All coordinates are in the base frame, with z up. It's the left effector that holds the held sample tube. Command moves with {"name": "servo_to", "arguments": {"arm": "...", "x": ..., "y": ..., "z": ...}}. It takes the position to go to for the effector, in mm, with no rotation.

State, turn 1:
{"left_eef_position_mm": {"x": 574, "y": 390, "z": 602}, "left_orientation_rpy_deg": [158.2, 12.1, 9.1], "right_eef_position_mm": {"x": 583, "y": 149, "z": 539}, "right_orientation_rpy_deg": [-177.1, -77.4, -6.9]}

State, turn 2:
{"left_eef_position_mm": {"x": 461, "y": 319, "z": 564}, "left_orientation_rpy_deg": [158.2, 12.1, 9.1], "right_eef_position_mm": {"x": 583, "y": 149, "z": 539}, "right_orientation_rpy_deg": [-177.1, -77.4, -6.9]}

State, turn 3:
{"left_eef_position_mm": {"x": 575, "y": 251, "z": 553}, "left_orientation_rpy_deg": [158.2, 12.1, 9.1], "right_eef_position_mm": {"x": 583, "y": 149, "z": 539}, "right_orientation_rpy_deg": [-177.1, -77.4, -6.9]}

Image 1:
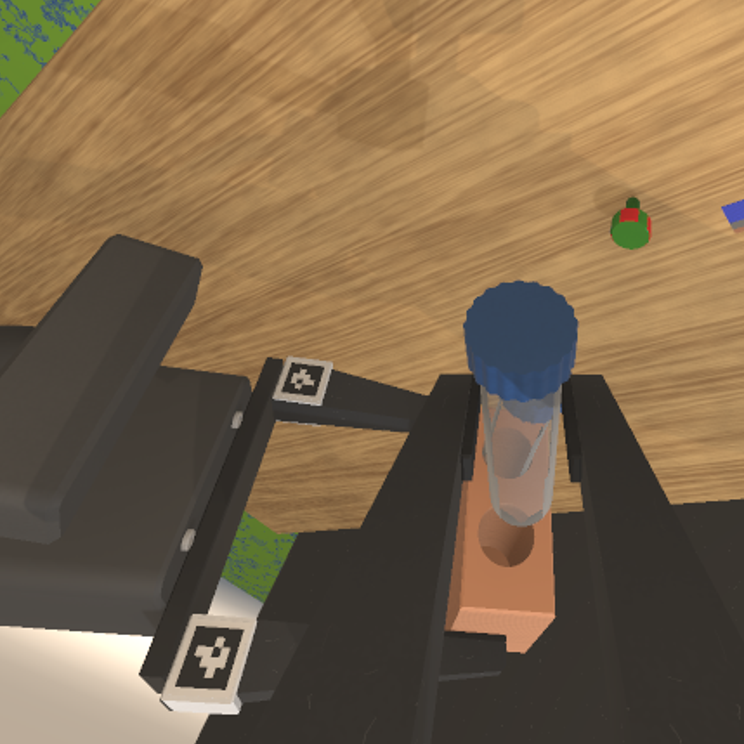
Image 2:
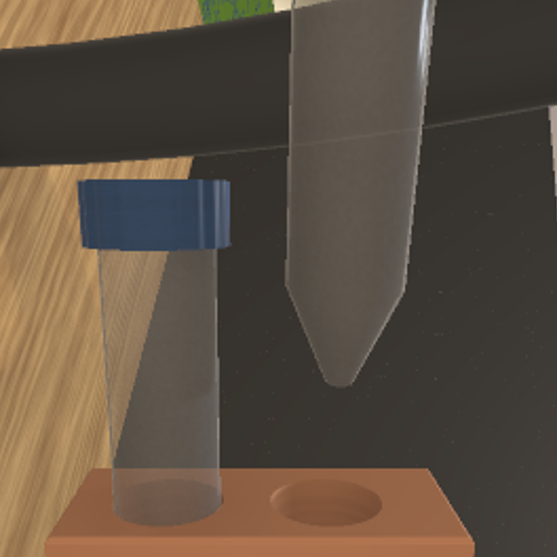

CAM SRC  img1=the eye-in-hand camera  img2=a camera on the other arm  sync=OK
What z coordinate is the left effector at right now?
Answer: 553

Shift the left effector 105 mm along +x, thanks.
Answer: {"name": "servo_to", "arguments": {"arm": "left", "x": 680, "y": 251, "z": 553}}
